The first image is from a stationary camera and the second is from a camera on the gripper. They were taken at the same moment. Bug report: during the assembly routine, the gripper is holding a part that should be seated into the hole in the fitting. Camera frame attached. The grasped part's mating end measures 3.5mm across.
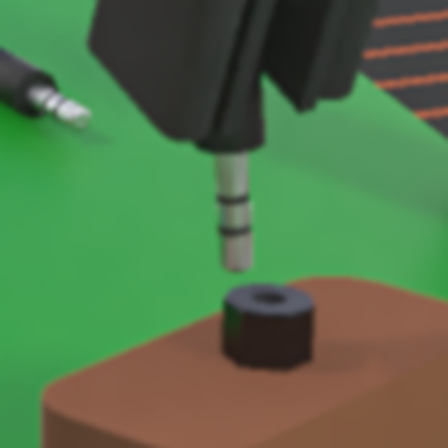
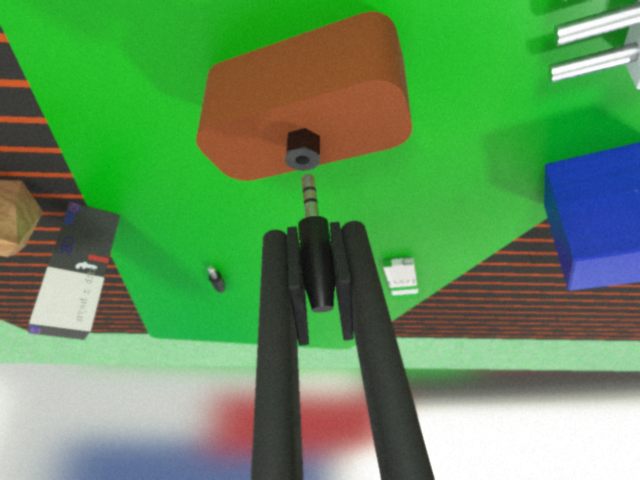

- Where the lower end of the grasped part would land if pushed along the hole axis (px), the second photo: (307, 170)
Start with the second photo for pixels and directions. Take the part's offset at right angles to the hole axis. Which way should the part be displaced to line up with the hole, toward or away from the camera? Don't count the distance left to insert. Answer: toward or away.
toward
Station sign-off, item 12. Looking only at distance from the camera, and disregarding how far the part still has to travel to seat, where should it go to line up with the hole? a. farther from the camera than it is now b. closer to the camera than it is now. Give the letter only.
b
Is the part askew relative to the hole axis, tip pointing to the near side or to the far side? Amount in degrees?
0 deg
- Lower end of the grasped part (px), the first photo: (236, 268)
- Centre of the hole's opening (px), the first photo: (269, 298)
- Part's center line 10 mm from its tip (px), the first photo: (231, 178)
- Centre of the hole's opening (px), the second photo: (302, 160)
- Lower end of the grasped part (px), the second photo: (307, 176)
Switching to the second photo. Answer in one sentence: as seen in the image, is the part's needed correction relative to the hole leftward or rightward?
Its needed correction is leftward.
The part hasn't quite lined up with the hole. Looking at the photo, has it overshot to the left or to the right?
It has overshot to the right.
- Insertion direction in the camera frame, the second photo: [0.01, -0.89, 0.45]
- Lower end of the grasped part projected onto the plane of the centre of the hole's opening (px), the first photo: (235, 287)
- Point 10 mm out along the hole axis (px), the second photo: (301, 192)
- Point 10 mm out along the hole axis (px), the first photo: (273, 207)
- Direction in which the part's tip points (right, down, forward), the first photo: [0.10, 0.95, 0.29]
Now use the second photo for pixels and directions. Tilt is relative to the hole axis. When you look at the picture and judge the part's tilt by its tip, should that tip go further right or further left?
The tip should go further right.
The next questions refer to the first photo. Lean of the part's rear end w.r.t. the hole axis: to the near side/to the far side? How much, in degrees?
3 deg to the near side
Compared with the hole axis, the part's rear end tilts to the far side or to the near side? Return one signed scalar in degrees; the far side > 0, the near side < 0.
-3
